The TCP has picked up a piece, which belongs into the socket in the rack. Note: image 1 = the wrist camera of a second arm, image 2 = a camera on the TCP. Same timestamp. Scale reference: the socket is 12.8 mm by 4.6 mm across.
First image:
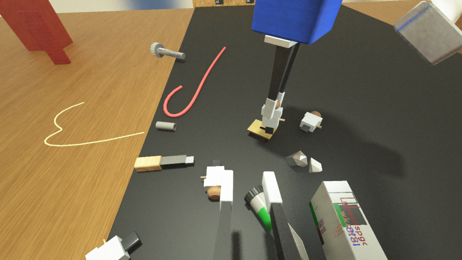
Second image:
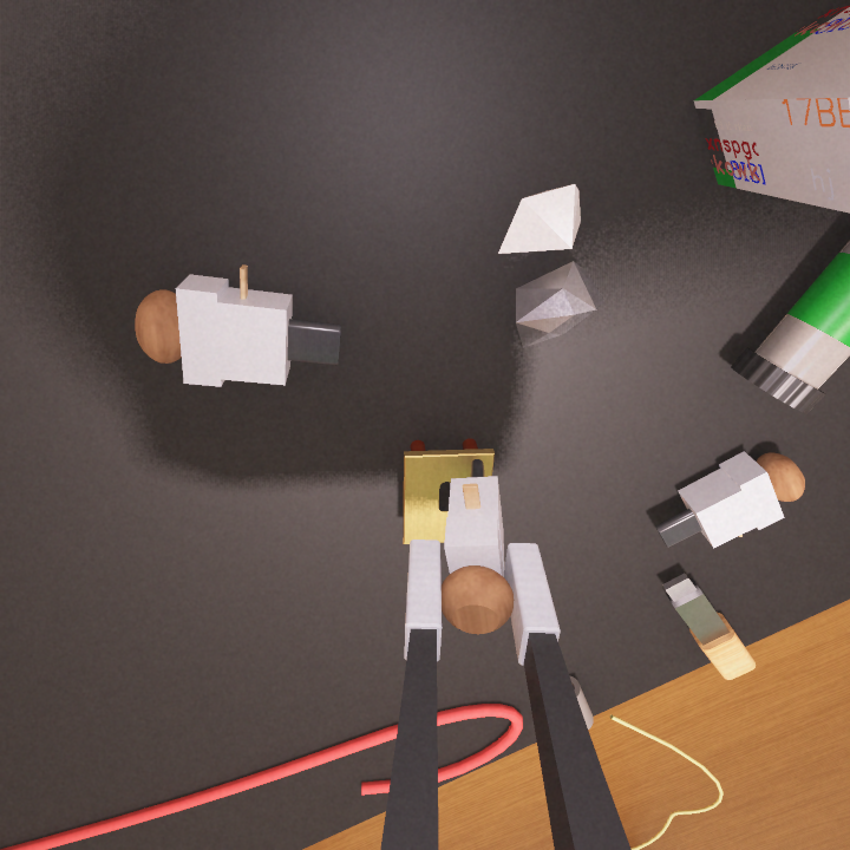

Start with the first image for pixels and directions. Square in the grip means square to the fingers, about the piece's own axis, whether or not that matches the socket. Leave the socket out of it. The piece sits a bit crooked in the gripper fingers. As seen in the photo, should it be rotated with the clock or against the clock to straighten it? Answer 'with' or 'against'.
with
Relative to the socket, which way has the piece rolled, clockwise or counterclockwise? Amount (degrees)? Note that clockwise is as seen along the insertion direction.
Counterclockwise, 11 deg
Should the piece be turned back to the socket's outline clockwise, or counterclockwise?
clockwise
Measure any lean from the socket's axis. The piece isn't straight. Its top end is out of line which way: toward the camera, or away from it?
away
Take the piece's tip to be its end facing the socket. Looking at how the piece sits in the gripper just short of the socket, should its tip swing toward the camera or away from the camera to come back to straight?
Its tip should swing 12° away from the camera.
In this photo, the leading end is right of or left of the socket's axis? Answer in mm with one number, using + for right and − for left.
9.1
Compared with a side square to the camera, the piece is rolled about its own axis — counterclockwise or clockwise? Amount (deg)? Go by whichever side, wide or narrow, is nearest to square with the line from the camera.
Unclear from this view: somewhere between 30 deg clockwise and 14 deg counterclockwise. A closer look or another angle would help.
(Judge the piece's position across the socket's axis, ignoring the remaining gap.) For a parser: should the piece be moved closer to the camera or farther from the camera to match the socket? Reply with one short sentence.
It should be moved farther from the camera.
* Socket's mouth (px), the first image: (263, 128)
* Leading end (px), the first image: (268, 133)
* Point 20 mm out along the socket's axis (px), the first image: (264, 118)
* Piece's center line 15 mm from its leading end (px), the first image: (270, 124)
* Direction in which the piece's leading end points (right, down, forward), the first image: [0.00, 0.85, 0.53]
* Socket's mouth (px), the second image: (445, 497)
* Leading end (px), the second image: (478, 473)
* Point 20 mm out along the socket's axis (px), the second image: (454, 539)
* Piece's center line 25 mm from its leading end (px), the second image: (477, 533)
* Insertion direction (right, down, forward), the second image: [-0.10, -0.52, 0.85]
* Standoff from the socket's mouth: 4.6 mm
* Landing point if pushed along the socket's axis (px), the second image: (476, 464)
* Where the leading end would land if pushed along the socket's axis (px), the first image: (268, 135)
